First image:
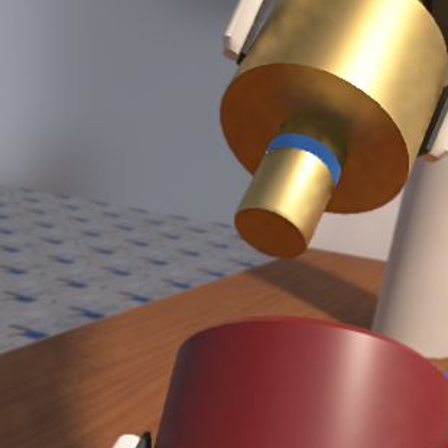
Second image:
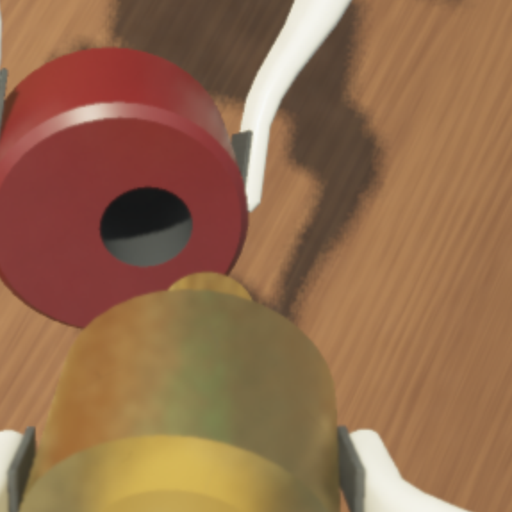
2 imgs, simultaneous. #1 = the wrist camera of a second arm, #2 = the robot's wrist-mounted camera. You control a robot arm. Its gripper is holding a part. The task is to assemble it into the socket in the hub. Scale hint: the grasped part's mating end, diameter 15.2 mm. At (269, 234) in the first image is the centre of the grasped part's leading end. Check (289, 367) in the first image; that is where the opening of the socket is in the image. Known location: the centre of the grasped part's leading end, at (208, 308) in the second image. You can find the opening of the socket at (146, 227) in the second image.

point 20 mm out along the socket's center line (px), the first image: (306, 270)
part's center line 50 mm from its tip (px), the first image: (354, 59)
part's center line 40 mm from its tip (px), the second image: (186, 484)
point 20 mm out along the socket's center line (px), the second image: (156, 290)
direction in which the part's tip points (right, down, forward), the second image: [0.09, -0.60, 0.80]
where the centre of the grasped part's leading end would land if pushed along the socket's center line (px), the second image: (190, 227)
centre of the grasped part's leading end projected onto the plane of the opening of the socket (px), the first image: (244, 355)

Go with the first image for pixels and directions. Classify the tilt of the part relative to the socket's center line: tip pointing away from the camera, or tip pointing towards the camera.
towards

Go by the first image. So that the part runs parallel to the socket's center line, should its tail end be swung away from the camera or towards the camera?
towards

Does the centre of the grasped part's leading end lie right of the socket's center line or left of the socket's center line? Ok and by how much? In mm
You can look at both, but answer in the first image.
left, 8.0 mm

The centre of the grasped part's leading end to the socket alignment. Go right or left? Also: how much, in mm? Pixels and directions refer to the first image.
right, 8.0 mm

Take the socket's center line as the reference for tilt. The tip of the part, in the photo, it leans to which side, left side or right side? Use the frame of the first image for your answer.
left

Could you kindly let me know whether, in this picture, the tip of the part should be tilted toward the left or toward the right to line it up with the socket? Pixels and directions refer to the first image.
The tip should be tilted toward the right.

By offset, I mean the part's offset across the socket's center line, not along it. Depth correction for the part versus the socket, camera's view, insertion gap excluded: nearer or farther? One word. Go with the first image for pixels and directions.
farther

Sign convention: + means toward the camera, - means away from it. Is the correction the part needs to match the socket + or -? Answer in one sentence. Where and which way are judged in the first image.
The correction is -.

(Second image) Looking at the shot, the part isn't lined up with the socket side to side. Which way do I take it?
Left

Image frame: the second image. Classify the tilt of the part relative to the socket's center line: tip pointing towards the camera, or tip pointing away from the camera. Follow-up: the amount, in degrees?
away, 3°

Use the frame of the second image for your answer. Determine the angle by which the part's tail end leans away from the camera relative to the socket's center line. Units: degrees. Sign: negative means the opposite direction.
-3
